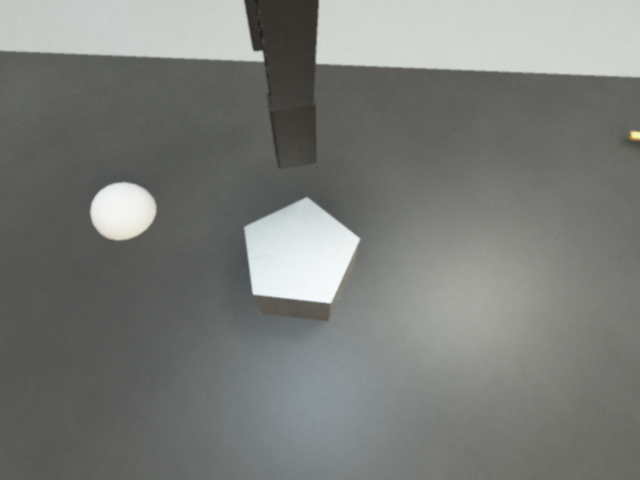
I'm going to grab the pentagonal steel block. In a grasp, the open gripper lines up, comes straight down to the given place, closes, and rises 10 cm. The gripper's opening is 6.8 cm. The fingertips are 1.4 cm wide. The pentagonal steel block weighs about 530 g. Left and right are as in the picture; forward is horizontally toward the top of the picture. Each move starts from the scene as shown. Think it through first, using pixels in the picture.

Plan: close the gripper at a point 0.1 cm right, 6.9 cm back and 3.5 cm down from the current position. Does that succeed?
Open fingertips: (271, 198) and (295, 322)
Their height above the table: 2.6 cm
Way in: clear.
The fingers overlap it by 0.6 cm from their tips.
Width at the pads: 4.9 cm
Once gripped, the pads press on it about 20° from head-on.
Weight: about 530 g
Center of mass: (300, 263), 0.8 cm horizontally from the middle of where it's gripped
The pads can hold that.
Answer: Yes

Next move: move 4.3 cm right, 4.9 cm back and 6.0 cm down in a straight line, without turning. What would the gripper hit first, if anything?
Path of the gripper's tip: (280, 96) to (362, 241)
Height above the table: 6.2 cm to 0.2 cm
After 4.4 cm, a finger hits the pentagonal steel block at (359, 239).
Answer: The pentagonal steel block

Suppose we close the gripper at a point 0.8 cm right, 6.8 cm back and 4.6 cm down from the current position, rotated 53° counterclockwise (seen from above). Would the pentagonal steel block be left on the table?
Open fingertips: (240, 238) and (359, 288)
Their height above the table: 1.6 cm
Way in: clear.
The fingers overlap it by 1.6 cm from their tips.
Width at the pads: 5.3 cm
Once gripped, the pads press on it head-on.
Weight: about 530 g
Center of mass: (300, 263), 0.3 cm horizontally from the middle of where it's gripped
The pads can hold that.
Answer: No
